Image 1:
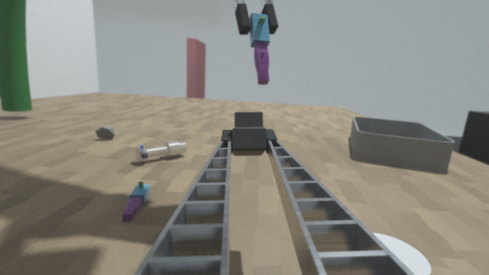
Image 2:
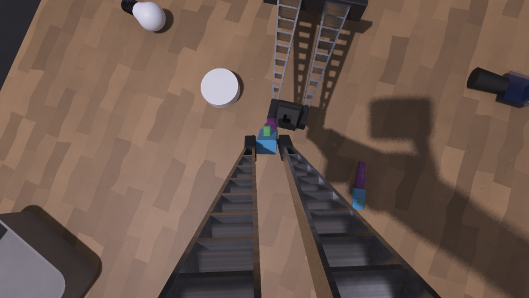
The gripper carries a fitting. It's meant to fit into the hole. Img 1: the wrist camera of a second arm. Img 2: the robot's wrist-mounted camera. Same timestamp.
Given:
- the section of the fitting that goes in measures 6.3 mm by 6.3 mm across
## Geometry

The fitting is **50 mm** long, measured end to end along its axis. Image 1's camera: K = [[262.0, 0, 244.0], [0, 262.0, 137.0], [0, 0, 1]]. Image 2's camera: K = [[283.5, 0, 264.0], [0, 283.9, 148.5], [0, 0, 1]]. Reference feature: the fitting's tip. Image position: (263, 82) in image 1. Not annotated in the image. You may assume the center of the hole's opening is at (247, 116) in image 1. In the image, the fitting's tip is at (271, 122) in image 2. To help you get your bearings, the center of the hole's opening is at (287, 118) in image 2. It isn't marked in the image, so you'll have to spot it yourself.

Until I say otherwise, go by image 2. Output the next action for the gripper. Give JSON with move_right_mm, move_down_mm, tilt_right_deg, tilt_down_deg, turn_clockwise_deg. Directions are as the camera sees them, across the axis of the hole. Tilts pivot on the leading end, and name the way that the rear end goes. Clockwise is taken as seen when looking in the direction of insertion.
{"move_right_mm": 10.4, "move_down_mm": 2.7, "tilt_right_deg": -2, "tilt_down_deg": -2, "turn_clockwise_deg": 12}
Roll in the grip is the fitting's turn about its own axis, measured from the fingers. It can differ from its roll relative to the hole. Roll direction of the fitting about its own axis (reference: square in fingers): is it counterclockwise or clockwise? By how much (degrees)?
Can't tell exactly from this view: somewhere between 13.0° clockwise and 18.0° counterclockwise. I'd look again from closer, or from another side.
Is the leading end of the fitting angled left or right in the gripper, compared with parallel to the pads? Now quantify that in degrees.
7.6° right
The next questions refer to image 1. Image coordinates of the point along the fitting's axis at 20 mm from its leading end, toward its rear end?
(261, 55)
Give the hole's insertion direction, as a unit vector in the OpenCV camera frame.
[0.02, 0.97, -0.22]
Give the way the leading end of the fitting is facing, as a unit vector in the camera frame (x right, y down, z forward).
[0.06, 0.96, -0.26]
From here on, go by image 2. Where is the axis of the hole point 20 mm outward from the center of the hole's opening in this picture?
(285, 125)
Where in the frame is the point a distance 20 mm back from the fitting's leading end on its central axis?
(269, 130)
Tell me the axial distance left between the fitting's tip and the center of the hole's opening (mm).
22.5
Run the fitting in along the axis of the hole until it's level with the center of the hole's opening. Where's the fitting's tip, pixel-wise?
(274, 115)
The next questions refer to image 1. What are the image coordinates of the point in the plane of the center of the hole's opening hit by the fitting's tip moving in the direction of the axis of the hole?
(264, 115)
